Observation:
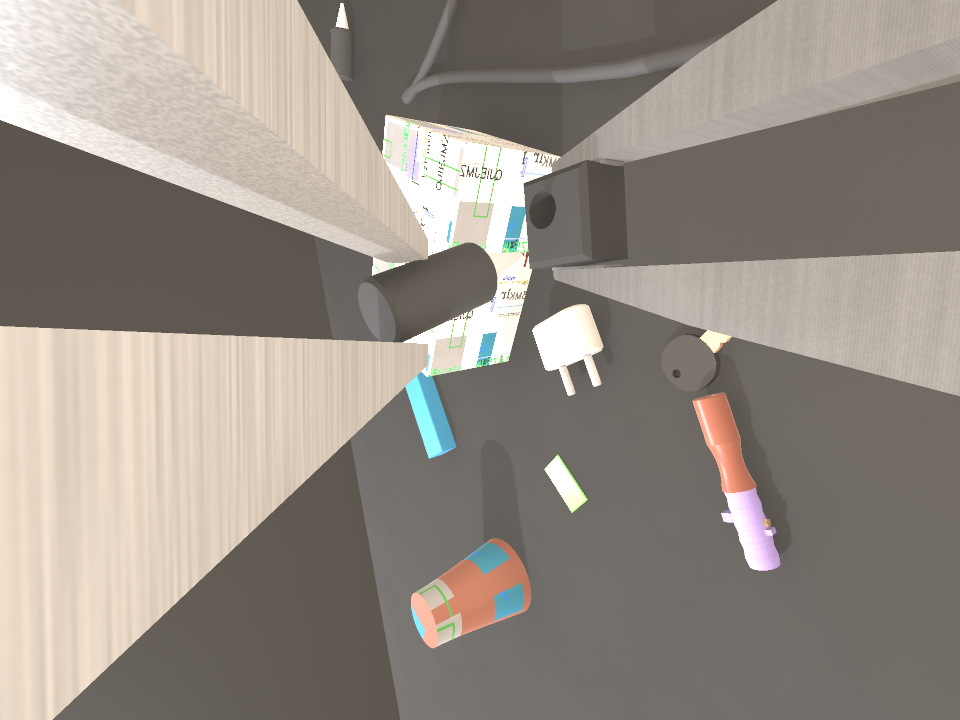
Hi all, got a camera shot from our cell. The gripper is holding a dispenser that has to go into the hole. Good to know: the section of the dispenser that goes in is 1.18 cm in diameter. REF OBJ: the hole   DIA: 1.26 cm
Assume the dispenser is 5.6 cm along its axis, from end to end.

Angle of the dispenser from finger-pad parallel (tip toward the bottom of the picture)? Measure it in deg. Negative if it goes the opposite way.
-23
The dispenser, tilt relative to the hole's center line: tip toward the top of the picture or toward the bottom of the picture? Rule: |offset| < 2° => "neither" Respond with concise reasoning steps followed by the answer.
Tip at [519, 255]
50 mm back along its center line: [395, 306]
If it were straight, that would be at [383, 256]
The difference has a component of 48.9 px toward the bottom of the picture
At about 3.75 px/mm, that's 48.9 / 3.75 = 13.0 mm
Its tail end leans asin(13.0 / 50) = 15° that way, so its tip points toward the top of the picture
So: Up
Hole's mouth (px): [542, 210]
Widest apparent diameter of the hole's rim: 38 px
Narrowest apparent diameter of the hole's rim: 26 px
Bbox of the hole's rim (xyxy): [529, 190, 555, 229]
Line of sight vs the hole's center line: 44°
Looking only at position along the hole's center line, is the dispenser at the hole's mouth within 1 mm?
No
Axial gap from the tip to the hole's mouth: 11.9 mm
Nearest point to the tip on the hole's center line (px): [516, 208]
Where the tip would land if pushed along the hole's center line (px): [544, 255]
